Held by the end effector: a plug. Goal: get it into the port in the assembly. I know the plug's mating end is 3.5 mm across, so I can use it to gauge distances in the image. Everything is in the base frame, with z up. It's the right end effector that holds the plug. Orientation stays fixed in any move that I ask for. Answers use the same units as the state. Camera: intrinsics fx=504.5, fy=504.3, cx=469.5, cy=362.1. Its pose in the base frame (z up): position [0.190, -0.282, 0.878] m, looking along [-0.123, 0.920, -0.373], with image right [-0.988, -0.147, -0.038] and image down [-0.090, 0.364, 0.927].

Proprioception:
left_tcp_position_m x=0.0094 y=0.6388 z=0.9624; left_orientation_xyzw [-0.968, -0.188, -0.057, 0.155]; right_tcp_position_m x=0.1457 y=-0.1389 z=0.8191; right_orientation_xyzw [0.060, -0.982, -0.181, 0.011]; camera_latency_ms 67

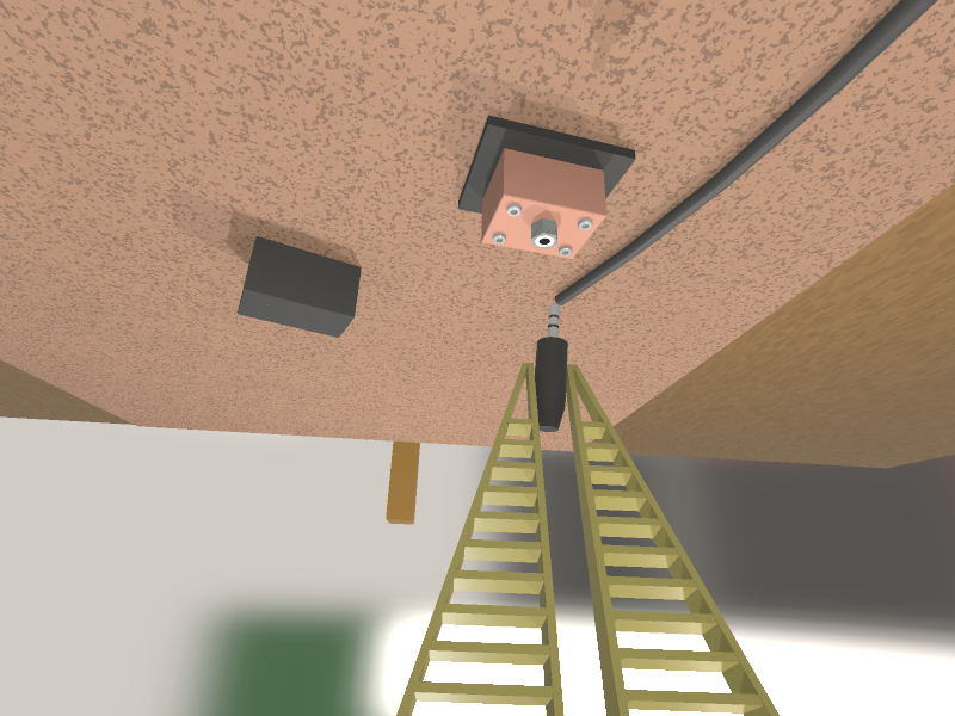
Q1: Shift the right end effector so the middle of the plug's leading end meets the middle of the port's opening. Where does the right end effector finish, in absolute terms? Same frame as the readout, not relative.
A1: x=0.1480 y=-0.1368 z=0.7925

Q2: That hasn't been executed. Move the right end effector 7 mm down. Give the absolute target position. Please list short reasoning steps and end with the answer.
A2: Now at x=0.1457 y=-0.1389 z=0.8191
Move by x=0.0000 y=0.0000 z=-0.0070
x: 0.1457 + 0.0000 = 0.1457
y: -0.1389 + 0.0000 = -0.1389
z: 0.8191 - 0.0070 = 0.8121
Answer: x=0.1457 y=-0.1389 z=0.8121
